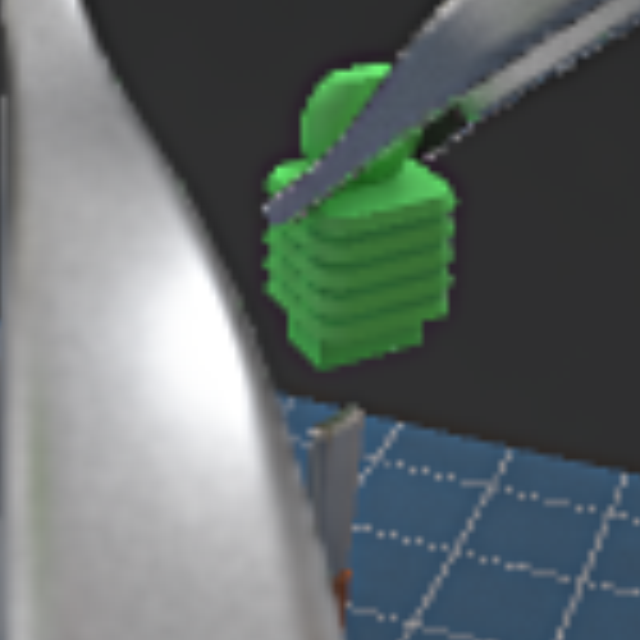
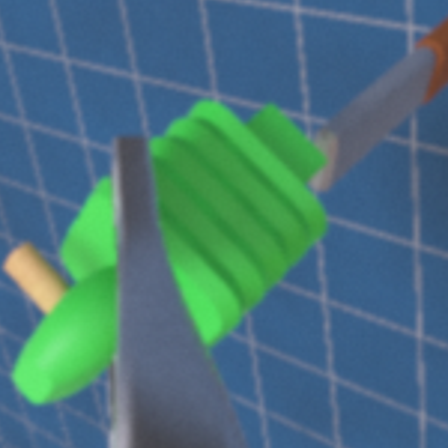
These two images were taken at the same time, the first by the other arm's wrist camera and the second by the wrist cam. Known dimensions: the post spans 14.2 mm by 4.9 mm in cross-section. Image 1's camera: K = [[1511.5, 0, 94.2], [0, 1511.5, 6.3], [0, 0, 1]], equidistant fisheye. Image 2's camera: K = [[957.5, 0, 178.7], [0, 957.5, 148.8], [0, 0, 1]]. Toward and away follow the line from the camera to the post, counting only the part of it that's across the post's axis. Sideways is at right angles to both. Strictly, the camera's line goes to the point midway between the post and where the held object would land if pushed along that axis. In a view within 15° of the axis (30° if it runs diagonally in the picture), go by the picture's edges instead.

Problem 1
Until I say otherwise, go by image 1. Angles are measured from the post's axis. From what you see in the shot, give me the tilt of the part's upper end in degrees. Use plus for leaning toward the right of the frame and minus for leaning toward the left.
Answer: -2°
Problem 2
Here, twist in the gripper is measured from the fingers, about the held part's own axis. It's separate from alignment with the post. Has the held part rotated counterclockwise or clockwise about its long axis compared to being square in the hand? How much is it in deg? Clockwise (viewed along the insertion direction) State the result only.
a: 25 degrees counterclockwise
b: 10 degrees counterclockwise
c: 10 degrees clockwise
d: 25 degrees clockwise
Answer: d
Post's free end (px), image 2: (318, 164)
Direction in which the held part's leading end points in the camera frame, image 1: [0.04, 0.95, 0.30]
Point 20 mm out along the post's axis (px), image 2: (252, 221)
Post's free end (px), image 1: (338, 417)
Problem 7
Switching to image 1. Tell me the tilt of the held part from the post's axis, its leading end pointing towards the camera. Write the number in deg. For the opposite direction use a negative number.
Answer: -4
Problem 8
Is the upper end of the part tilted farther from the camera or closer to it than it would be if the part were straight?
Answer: closer
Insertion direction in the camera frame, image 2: [0.63, -0.47, 0.62]
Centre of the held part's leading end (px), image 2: (271, 162)
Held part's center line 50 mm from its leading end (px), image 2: (59, 356)
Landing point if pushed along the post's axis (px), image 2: (313, 127)
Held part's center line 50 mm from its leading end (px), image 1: (362, 100)
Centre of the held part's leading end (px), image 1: (355, 342)
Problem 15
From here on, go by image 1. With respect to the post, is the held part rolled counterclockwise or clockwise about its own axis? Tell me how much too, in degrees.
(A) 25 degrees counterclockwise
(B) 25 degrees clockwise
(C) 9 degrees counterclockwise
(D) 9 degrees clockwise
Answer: B
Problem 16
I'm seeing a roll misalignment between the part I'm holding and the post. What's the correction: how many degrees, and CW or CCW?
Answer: 25° CCW
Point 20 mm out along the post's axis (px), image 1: (346, 324)
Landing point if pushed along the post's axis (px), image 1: (349, 399)
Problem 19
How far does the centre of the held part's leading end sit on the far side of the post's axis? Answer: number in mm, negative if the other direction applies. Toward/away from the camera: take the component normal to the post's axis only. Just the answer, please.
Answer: 7.2
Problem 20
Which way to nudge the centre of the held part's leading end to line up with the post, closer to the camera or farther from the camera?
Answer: Closer
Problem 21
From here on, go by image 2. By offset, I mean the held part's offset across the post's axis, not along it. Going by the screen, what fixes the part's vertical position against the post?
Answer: Bring it lower
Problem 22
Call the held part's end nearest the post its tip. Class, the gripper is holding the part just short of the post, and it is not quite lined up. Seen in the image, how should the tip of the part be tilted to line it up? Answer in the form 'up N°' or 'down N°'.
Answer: down 2°
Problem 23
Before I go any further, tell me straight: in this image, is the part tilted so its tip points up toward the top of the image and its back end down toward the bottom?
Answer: Yes
